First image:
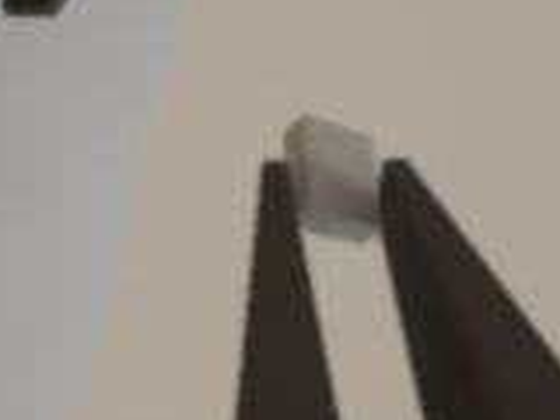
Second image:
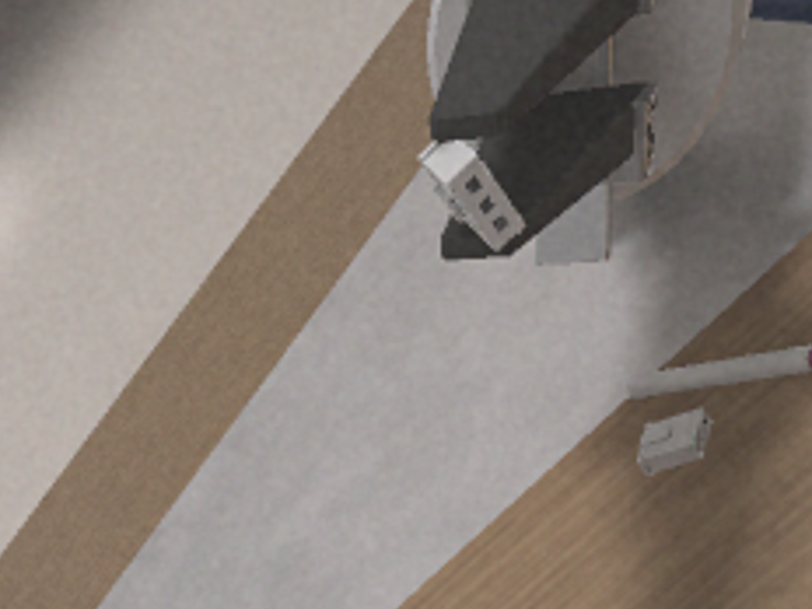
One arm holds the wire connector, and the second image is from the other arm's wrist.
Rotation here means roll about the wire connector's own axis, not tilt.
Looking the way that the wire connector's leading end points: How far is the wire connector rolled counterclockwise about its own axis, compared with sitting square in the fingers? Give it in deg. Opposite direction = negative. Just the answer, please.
-31.2
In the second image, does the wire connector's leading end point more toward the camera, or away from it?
toward
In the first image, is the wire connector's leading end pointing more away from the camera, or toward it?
away
